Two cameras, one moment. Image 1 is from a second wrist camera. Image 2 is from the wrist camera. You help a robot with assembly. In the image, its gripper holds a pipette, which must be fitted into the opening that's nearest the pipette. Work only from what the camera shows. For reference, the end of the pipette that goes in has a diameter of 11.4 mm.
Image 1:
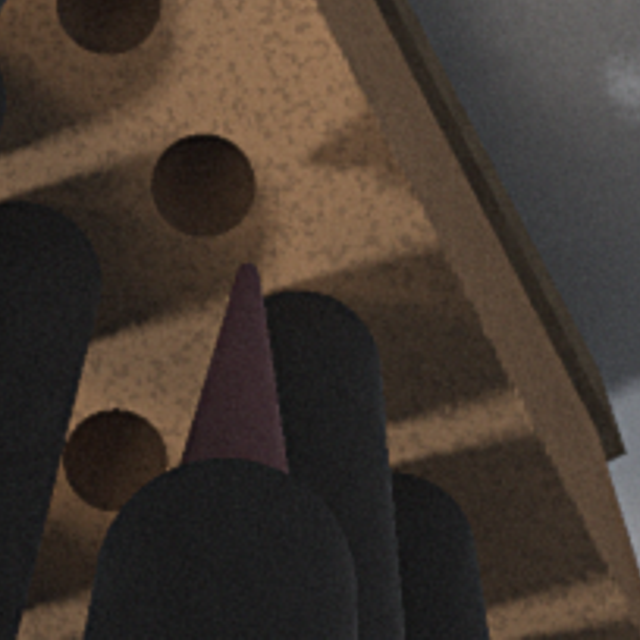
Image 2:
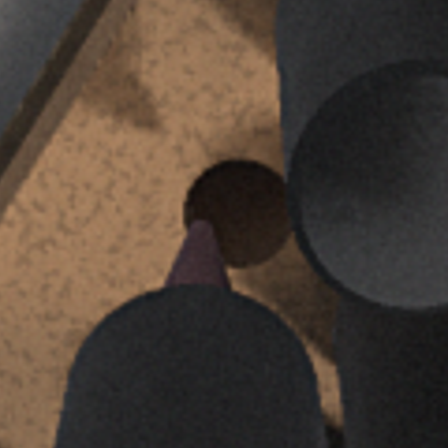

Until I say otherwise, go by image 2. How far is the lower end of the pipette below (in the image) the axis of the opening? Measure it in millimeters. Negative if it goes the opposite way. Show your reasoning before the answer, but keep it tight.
Leading end at [200, 231], opening at [238, 214]
Gap along the axis ≈ 23.0 mm
Pushed straight in, it lands at [204, 170]
Its miss has a component of 42.8 px toward the top of the picture
Scale that way ≈ 9.18 px/mm
Offset = 42.8 / 9.18 = 4.7 mm
Answer: -4.7
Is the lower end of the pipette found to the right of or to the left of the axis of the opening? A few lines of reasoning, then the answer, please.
Leading end at [200, 231], opening at [238, 214]
Gap along the axis ≈ 23.0 mm
Pushed straight in, it lands at [204, 170]
Its miss has a component of 34.9 px to the left
Scale that way ≈ 9.35 px/mm
Offset = 34.9 / 9.35 = 3.7 mm
Answer: left
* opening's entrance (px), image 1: [203, 185]
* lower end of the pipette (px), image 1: [248, 273]
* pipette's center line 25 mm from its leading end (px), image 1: [237, 414]
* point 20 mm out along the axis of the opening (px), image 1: [191, 268]
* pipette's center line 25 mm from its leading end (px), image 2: [196, 313]
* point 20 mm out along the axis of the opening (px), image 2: [238, 269]
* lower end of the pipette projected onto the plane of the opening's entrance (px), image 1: [254, 178]
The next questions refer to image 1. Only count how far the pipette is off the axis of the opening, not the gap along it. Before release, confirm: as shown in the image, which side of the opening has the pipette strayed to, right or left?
Right
